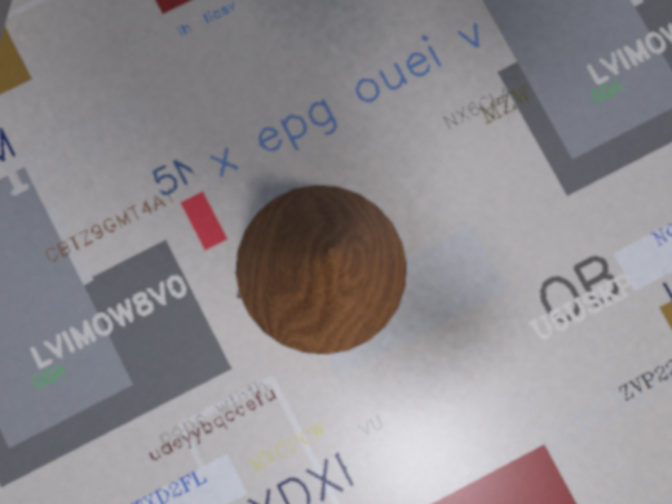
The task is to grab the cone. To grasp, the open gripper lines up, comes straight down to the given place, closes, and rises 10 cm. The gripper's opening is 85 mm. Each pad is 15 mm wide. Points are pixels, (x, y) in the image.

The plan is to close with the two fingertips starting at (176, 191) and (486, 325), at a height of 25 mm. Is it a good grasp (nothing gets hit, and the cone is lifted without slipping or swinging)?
No
